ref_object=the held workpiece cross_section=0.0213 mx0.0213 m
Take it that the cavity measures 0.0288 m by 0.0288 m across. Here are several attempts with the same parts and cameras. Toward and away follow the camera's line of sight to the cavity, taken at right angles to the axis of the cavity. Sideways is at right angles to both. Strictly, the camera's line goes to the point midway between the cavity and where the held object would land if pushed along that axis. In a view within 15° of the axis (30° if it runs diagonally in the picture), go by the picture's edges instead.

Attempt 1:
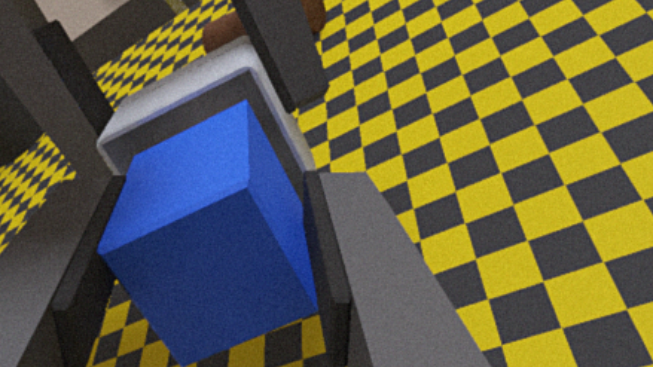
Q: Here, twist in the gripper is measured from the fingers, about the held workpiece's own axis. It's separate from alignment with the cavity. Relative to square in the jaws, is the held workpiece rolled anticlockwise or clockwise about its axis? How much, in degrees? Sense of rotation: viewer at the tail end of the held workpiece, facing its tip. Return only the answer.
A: 26° anticlockwise
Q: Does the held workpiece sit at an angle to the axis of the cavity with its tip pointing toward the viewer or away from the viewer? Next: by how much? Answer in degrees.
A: 0°
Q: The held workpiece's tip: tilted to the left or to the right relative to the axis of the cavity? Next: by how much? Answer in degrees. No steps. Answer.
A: 0°

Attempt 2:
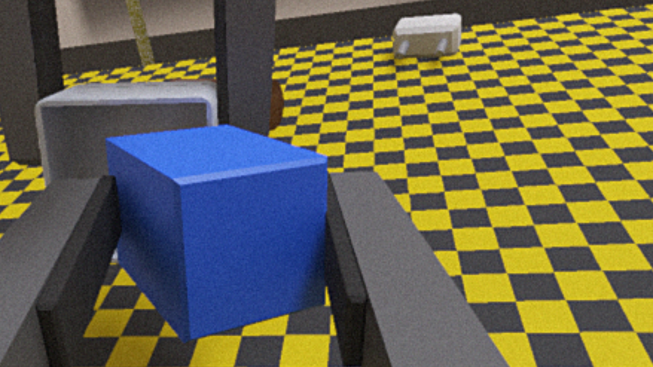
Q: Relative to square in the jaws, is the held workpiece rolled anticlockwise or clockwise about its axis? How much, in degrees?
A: 0°
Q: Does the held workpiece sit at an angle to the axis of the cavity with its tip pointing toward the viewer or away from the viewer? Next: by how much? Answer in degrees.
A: 16° away
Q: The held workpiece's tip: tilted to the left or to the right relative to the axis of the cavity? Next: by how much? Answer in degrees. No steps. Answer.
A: 22° left

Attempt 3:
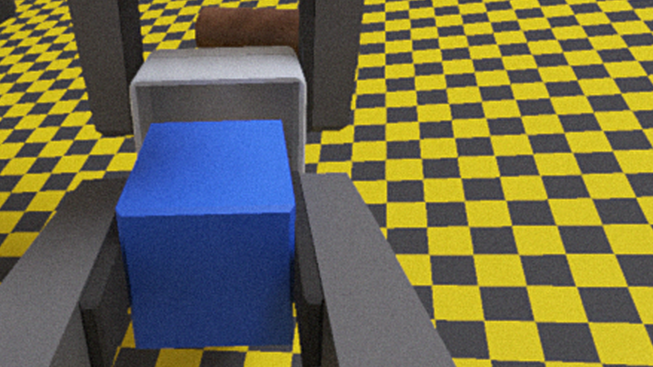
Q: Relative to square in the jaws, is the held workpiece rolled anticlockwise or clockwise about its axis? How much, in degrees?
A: 0°
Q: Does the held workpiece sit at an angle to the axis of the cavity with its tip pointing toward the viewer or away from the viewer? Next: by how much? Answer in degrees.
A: 0°
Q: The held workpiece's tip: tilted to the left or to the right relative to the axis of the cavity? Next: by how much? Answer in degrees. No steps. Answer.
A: 0°
